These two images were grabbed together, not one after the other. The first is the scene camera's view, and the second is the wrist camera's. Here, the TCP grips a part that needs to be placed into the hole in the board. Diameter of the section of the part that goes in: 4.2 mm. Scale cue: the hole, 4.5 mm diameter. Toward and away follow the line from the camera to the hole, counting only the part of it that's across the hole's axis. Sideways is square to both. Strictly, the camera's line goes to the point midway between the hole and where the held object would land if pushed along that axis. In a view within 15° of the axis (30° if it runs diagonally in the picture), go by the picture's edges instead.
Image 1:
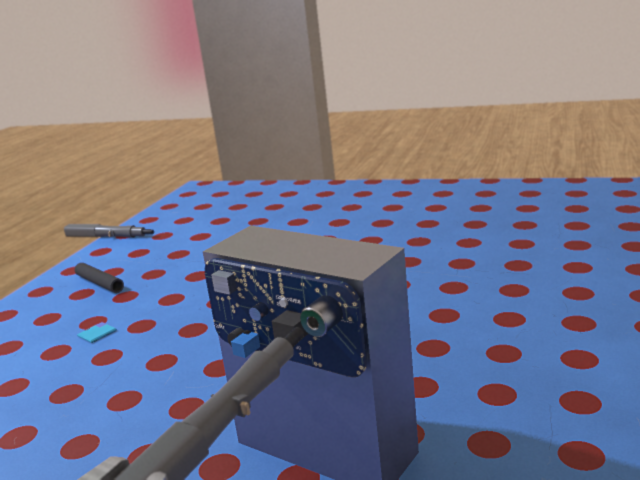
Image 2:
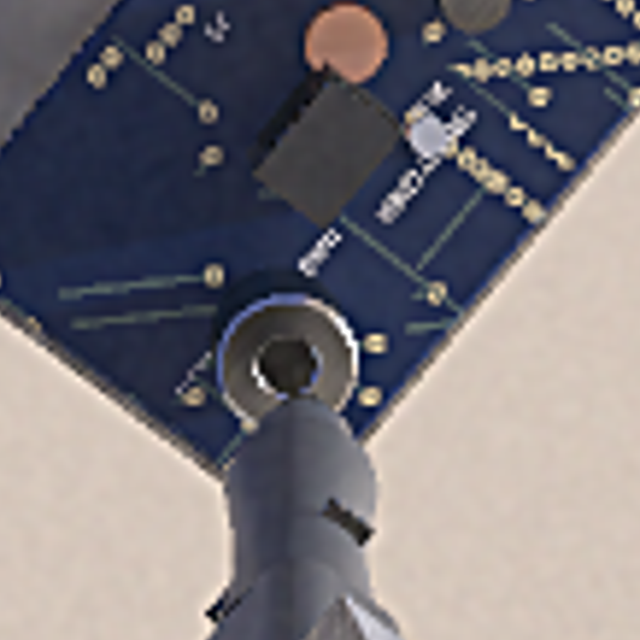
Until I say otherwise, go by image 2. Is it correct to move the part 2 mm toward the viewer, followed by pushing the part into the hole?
Not yet. Swing the part's tail end 4 degrees to the right, pivoting on its tip. Then make that move, and slide it straight in.
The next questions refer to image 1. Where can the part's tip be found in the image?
(299, 332)
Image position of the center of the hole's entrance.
(312, 322)
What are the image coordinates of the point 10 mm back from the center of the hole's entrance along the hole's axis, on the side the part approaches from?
(294, 337)
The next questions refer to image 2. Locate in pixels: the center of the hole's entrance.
(287, 365)
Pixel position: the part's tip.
(301, 418)
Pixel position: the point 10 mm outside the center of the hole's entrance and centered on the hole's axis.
(297, 399)
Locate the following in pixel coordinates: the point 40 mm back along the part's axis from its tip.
(300, 589)
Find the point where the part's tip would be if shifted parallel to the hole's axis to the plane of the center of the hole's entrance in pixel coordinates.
(292, 387)
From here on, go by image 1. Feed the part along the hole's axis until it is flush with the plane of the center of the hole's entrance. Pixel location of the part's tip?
(314, 319)
